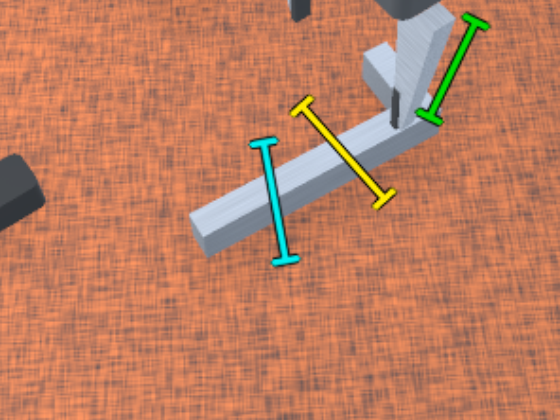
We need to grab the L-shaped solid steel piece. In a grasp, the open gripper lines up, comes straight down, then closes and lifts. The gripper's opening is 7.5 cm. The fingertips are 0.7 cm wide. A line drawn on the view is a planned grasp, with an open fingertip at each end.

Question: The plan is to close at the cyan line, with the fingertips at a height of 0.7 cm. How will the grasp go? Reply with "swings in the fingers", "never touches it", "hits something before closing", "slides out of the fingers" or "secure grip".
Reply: swings in the fingers
